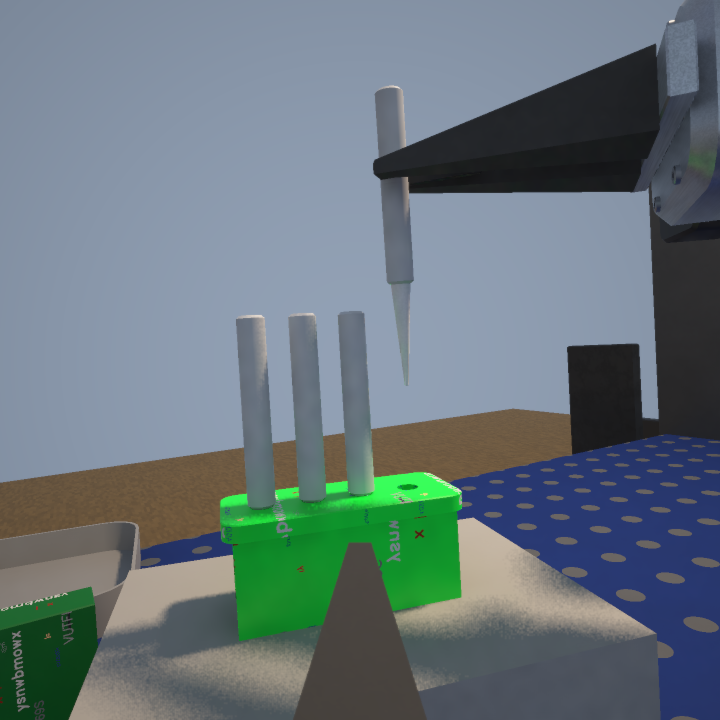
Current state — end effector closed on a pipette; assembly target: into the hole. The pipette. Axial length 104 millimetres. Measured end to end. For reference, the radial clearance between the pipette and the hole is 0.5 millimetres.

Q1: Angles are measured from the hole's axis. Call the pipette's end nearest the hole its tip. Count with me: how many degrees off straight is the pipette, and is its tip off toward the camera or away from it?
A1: 6 degrees, away from the camera.
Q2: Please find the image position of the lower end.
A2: (406, 385)
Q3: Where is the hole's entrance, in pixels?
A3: (407, 487)
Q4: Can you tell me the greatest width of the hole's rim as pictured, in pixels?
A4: 22 px
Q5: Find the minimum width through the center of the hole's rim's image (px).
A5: 6 px
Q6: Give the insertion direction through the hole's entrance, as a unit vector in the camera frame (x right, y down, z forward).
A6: [0.06, 1.00, 0.02]
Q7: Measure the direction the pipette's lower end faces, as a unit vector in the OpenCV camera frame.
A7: [0.07, 0.99, 0.13]
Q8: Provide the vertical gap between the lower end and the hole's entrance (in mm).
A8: 38.0 mm
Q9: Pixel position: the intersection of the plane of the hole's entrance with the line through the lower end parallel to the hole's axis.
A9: (412, 488)
